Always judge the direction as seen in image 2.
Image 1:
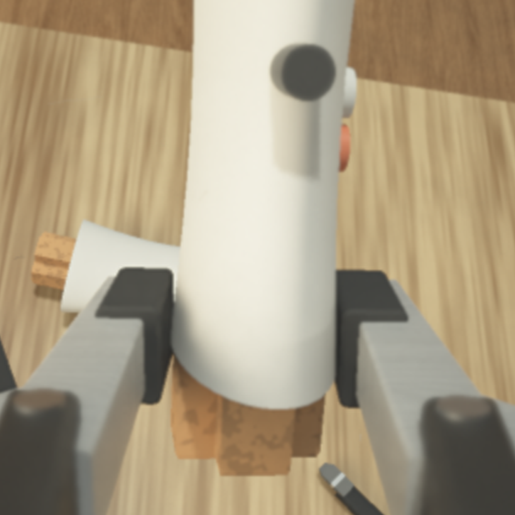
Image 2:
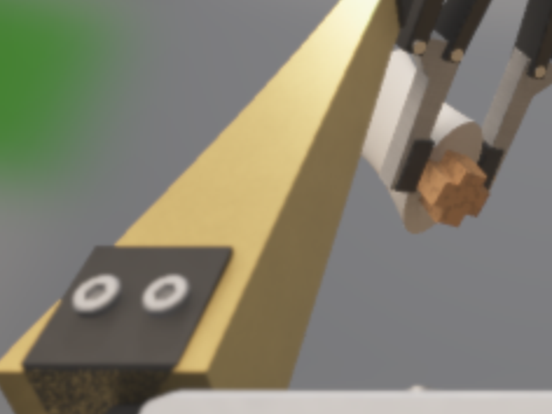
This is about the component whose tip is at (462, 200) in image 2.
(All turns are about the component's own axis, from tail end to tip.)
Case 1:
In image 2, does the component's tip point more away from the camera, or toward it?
Toward
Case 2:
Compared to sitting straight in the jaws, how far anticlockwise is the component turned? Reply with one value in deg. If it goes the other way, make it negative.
-9
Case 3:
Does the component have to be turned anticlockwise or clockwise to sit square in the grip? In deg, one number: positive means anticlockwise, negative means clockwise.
9
